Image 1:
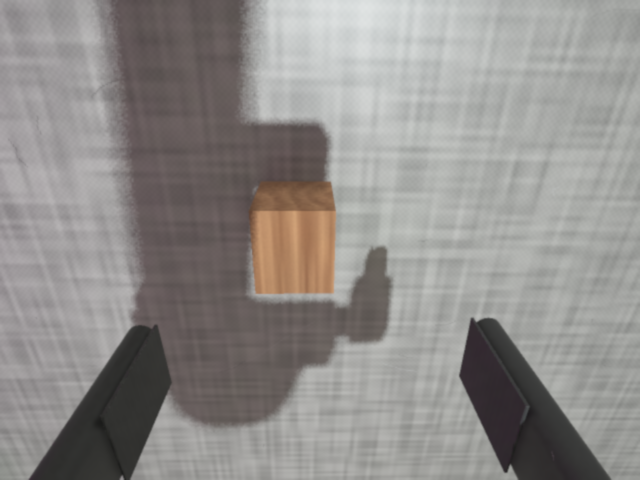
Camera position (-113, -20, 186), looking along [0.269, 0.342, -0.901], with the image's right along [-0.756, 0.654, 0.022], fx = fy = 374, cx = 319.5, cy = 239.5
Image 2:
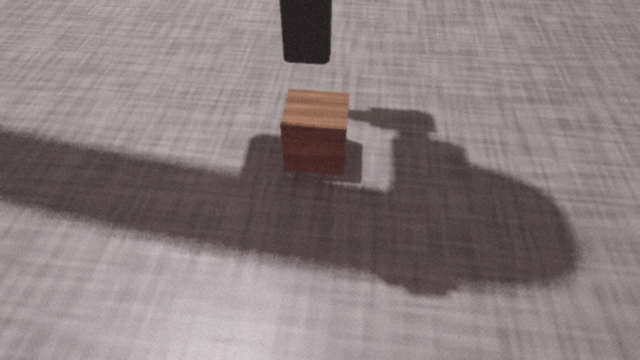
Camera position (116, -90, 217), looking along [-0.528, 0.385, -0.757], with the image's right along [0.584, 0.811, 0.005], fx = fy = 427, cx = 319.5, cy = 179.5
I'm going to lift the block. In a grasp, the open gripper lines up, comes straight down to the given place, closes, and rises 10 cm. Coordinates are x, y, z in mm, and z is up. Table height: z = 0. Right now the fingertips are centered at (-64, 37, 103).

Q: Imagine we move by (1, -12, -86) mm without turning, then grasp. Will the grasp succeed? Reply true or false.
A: true

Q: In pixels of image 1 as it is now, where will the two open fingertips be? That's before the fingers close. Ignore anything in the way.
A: (207, 214) and (384, 212)

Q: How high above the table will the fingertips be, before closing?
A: 17 mm

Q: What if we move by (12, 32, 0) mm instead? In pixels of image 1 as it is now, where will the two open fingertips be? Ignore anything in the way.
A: (219, 430) and (483, 423)

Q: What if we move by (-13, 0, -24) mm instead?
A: (215, 283) and (471, 278)

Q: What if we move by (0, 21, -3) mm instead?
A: (222, 386) and (495, 379)

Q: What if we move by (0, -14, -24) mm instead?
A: (157, 279) and (416, 274)

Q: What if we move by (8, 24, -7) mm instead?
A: (216, 393) and (474, 387)

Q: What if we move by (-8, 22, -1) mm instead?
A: (241, 380) and (522, 373)

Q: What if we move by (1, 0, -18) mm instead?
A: (181, 317) and (440, 311)
